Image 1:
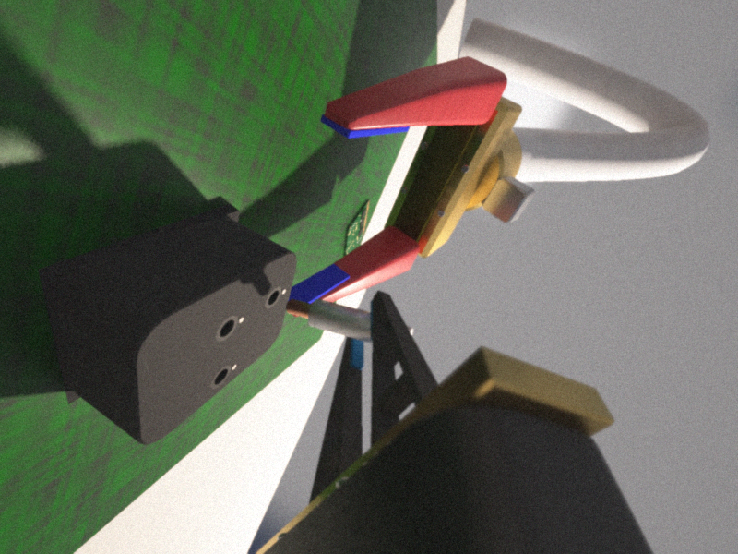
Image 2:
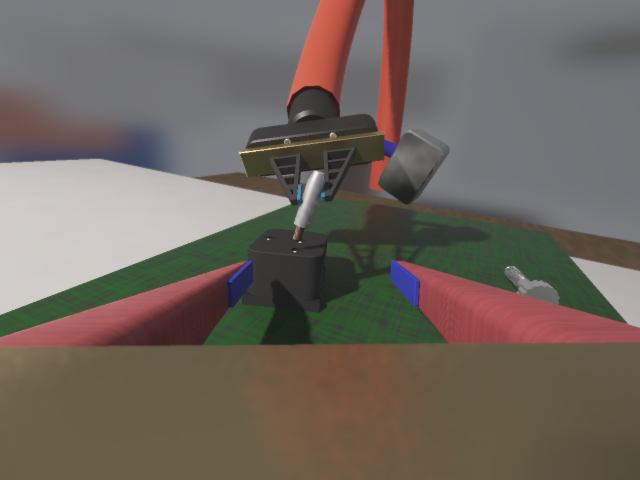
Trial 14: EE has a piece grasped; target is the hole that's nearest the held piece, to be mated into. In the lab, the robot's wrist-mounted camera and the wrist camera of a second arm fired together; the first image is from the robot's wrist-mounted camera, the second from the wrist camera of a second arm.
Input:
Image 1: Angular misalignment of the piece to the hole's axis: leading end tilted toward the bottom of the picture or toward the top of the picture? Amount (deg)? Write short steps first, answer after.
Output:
Leading end at (288,305)
30 mm back along its center line: (363,325)
If it were straight, that would be at (357,345)
The difference has a component of 19.9 px toward the top of the picture
At about 2.9 px/mm, that's 19.9 / 2.9 = 6.9 mm
Its rear end leans asin(6.9 / 30) = 13° that way, so its leading end points toward the bottom of the picture
=> Down, 13 degrees

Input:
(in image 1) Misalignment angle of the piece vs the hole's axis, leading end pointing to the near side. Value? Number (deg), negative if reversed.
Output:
-8
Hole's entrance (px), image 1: (273,297)
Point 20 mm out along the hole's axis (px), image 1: (317,323)
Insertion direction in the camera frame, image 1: [-0.86, -0.46, 0.22]
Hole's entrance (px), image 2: (296,249)
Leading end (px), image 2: (296,240)
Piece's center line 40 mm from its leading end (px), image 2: (315,182)
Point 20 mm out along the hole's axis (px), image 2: (297,220)
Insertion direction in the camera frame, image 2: [-0.08, 0.96, 0.26]
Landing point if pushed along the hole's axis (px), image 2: (296,249)
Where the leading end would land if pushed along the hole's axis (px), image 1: (274,297)
